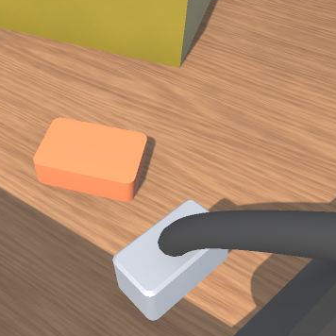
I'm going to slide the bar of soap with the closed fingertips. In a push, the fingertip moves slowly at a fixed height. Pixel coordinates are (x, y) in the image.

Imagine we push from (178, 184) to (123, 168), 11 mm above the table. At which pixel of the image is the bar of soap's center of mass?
(91, 157)

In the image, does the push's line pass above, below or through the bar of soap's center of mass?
Through it

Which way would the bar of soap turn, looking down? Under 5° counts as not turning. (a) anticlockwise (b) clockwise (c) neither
c
